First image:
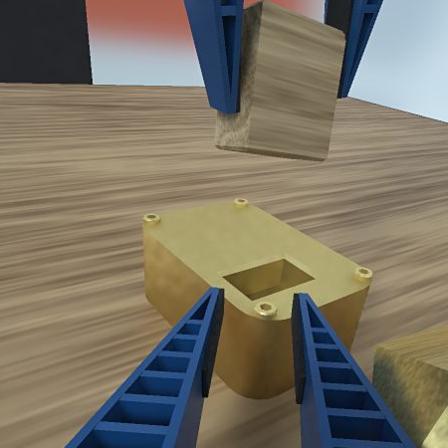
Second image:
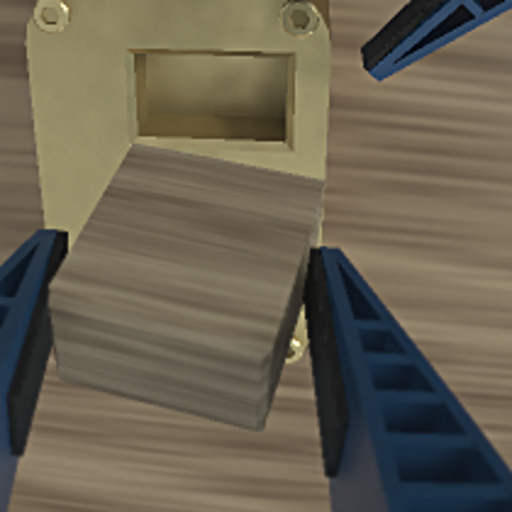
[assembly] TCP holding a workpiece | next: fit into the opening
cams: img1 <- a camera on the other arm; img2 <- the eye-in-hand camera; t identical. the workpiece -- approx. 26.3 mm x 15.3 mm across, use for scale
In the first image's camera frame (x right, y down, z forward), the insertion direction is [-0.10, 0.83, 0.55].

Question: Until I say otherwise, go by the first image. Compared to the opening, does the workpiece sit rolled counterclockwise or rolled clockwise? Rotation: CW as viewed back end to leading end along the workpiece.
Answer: clockwise
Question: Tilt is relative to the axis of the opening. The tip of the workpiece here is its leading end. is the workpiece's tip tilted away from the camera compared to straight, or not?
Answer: no
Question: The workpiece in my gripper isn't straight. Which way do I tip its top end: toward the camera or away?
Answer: Toward the camera.
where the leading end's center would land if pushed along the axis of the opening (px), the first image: [255, 280]
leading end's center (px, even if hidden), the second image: [227, 200]
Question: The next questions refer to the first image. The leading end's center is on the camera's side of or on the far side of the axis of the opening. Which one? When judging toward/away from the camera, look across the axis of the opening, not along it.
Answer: camera's side
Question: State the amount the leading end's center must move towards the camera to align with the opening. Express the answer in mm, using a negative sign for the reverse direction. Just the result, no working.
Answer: -5
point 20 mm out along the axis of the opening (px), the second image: [195, 147]
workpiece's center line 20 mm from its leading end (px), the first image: [281, 72]
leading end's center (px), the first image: [271, 155]
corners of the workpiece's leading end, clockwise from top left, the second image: [141, 145], [319, 180], [310, 254], [145, 219]
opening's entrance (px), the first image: [270, 274]
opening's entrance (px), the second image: [209, 100]
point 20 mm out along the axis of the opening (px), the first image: [278, 216]
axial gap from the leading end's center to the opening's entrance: 39 mm
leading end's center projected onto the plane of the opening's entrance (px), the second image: [248, 98]
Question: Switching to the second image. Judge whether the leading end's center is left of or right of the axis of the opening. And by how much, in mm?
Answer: 7 mm right
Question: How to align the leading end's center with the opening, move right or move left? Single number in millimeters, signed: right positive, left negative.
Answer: -7
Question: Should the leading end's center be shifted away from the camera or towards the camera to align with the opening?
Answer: away
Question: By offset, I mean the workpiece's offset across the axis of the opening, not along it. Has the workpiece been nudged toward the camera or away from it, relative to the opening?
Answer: Toward it
